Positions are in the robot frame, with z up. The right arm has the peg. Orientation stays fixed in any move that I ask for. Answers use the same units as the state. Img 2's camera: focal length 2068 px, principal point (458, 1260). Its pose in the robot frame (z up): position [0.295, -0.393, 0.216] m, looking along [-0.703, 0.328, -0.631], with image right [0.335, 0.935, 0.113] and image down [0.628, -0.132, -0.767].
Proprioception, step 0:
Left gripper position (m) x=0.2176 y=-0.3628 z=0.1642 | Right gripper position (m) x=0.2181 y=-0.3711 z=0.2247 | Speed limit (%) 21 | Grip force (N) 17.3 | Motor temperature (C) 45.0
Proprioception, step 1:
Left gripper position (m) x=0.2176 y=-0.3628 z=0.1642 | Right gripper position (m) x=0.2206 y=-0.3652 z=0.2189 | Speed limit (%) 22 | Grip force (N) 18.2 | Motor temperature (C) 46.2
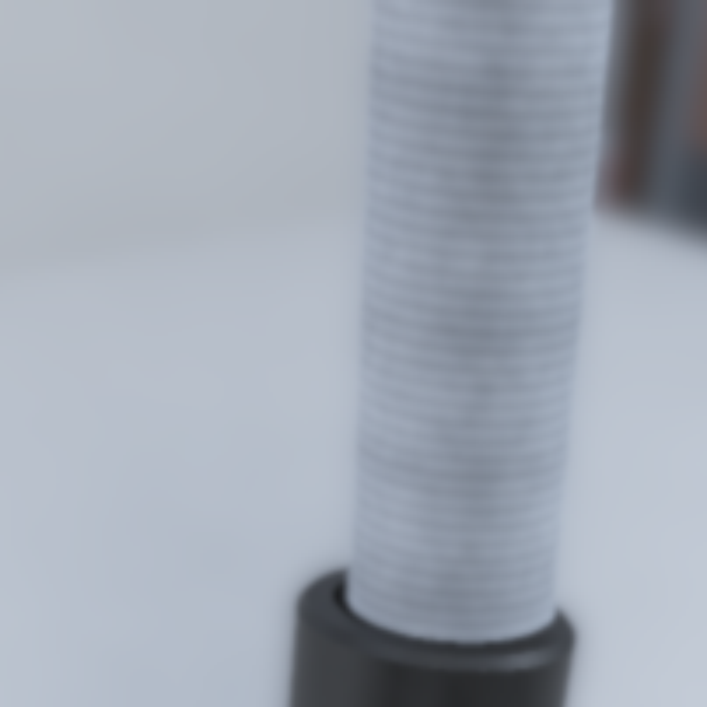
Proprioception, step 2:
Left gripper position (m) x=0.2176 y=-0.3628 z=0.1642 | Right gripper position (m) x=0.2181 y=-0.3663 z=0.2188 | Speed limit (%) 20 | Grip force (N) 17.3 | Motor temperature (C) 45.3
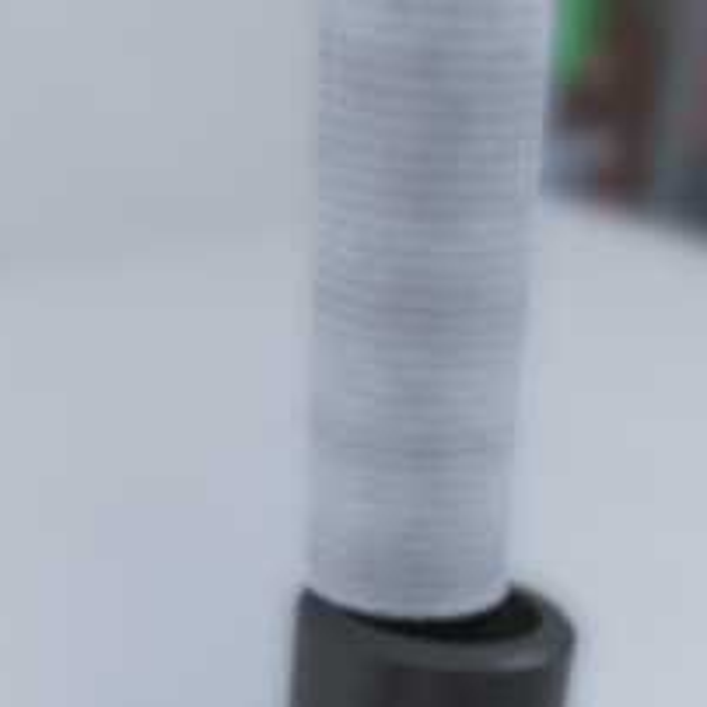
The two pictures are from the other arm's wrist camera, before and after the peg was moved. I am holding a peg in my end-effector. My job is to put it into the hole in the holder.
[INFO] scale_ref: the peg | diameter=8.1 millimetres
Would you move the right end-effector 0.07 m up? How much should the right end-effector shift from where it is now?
x=0.0000 y=0.0000 z=0.0700
